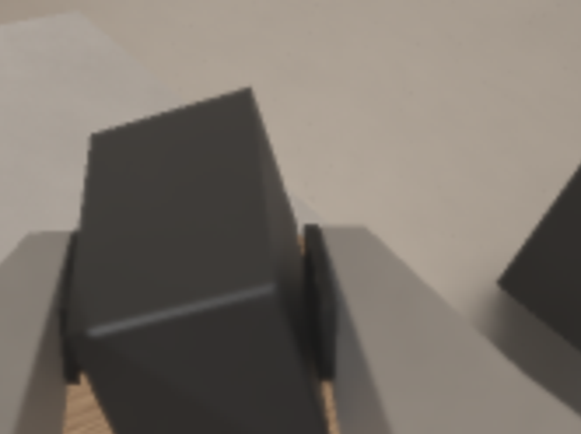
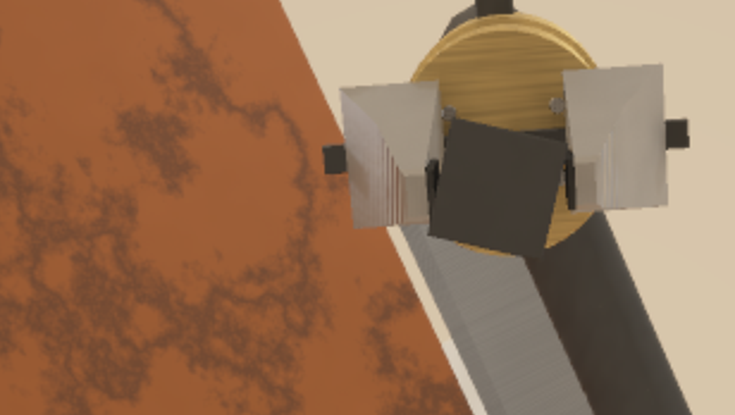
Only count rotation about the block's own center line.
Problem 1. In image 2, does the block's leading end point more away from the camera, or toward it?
toward
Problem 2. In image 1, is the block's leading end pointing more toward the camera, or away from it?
away
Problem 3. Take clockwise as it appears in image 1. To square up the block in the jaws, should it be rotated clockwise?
yes
